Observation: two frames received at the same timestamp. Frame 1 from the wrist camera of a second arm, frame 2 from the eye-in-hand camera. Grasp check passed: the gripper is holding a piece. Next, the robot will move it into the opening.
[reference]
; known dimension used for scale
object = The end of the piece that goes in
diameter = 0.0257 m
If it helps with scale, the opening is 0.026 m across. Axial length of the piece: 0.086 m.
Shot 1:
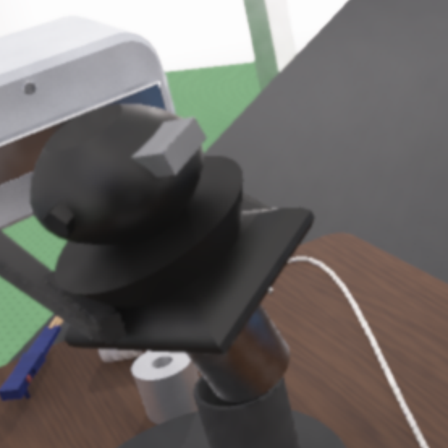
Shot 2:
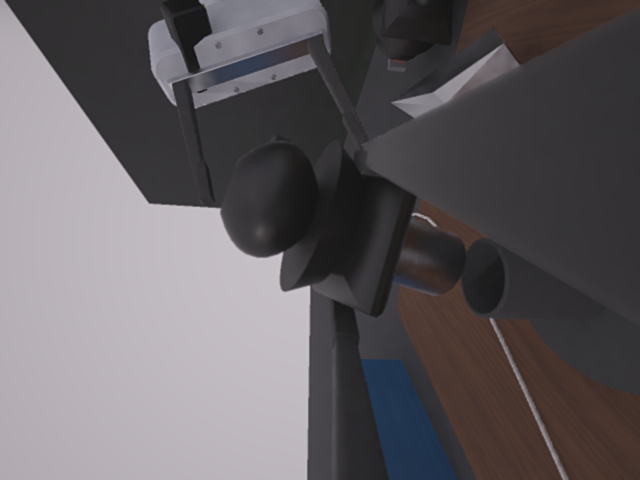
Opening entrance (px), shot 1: (237, 381)
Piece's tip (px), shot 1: (253, 371)
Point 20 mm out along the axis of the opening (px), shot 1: (223, 328)
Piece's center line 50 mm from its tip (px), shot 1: (164, 244)
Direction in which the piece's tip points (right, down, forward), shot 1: [0.39, 0.69, 0.62]
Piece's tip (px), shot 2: (443, 264)
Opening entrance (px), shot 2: (481, 277)
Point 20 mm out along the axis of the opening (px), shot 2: (428, 275)
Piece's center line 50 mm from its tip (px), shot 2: (328, 223)
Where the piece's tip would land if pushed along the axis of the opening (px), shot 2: (464, 265)
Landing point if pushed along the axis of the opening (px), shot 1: (259, 395)
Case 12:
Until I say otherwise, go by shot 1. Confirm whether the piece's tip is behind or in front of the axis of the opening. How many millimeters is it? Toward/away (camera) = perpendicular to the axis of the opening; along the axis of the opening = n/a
In front, 10.6 mm
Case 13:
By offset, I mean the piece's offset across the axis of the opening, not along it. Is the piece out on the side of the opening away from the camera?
No
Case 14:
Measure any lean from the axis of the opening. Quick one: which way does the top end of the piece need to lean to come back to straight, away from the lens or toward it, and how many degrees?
Away from the lens, 5°
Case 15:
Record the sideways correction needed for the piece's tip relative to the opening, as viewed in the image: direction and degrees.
Left, 17°
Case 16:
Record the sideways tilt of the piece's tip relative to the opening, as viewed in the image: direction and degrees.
Right, 17°
